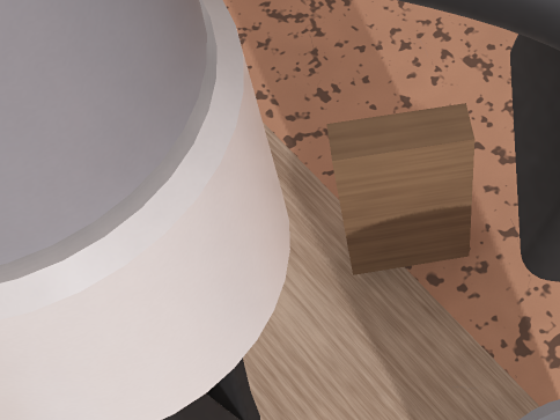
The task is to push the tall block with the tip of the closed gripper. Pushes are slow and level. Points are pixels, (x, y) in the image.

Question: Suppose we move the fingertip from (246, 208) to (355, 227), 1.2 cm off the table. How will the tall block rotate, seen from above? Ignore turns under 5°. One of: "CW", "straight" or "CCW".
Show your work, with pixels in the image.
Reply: In the image, it goes mostly right.
The center of mass is at (404, 196). Projected to the push's height, it's at (407, 236).
The push's line passes through the center of mass.
Pushing right, through the center of mass, slides it with almost no turn.
Answer: straight
